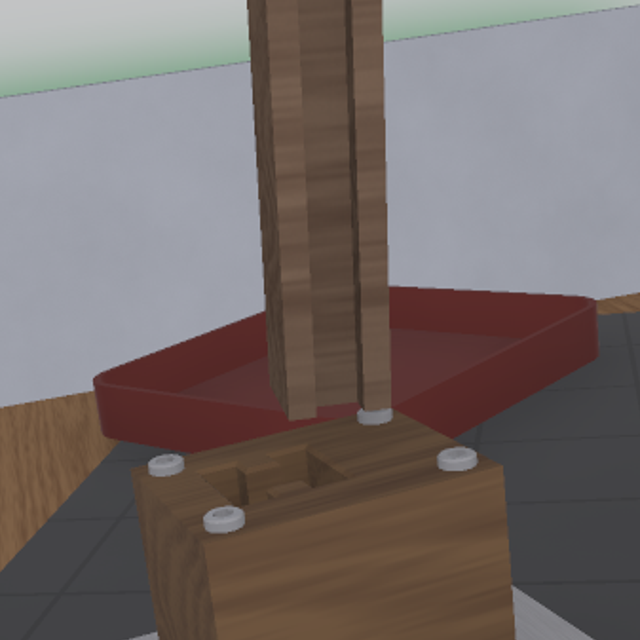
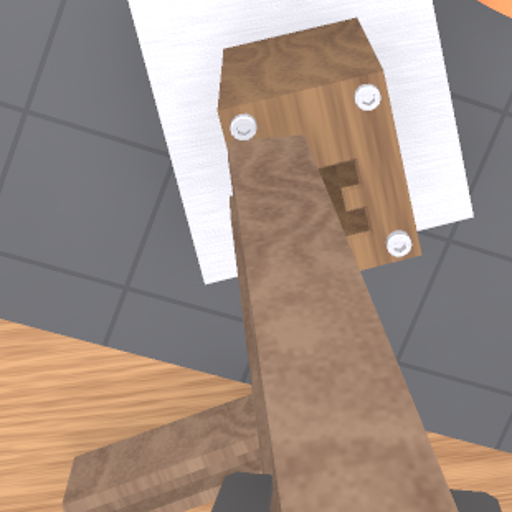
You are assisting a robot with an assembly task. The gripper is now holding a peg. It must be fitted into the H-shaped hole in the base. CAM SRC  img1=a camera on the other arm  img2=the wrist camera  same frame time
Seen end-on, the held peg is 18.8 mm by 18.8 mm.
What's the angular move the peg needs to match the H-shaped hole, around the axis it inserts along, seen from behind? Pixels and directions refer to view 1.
11 degrees counterclockwise
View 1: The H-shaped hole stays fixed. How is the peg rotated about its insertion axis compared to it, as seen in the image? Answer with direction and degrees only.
clockwise 11 degrees
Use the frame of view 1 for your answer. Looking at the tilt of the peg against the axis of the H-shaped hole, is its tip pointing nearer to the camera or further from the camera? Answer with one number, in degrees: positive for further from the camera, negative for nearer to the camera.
5
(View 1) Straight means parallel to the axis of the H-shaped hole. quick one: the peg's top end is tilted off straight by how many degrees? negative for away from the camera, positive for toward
+5°
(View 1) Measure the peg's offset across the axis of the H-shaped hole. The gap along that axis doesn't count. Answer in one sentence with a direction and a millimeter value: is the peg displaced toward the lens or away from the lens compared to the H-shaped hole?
It is displaced 16.7 mm away from the lens.
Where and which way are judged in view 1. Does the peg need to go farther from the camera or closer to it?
Closer to the camera, by 16.7 mm.
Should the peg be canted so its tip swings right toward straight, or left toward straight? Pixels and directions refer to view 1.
Right
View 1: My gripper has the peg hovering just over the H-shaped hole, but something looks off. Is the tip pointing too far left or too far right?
Too far left.
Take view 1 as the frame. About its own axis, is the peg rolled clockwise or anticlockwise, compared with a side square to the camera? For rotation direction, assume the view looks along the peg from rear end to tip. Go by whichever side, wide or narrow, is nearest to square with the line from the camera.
anticlockwise
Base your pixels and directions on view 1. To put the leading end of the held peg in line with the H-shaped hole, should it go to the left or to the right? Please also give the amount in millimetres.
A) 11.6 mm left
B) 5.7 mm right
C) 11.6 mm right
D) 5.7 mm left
A
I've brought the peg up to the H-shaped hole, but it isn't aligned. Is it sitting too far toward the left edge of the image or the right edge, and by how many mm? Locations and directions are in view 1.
The right edge, 11.6 mm
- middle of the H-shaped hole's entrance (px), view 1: x=273, y=473
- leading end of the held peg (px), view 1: x=328, y=396
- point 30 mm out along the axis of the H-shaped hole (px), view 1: x=251, y=307
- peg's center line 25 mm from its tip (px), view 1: x=323, y=265
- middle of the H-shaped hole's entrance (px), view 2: x=324, y=206
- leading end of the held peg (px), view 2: x=267, y=175
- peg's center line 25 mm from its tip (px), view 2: x=280, y=229
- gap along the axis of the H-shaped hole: 7.7 mm
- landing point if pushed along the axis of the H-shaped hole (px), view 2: x=266, y=159
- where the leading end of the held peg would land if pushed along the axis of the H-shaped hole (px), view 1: x=333, y=436
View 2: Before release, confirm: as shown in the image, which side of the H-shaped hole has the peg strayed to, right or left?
Left
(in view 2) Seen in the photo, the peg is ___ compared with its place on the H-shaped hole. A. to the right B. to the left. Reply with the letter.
B
